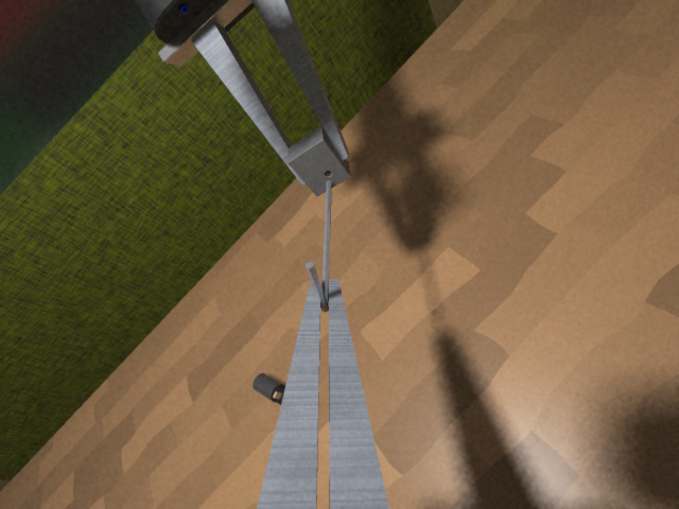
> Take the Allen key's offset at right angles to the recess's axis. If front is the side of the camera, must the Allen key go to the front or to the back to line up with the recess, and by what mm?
To the front, 5.2 mm.
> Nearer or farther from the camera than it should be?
farther
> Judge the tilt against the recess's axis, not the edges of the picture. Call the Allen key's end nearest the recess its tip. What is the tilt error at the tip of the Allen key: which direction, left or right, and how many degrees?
Right, 4°
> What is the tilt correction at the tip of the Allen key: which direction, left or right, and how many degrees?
Left, 4°
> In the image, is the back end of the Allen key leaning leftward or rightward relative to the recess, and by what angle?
Leftward, 4°
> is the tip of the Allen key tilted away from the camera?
no
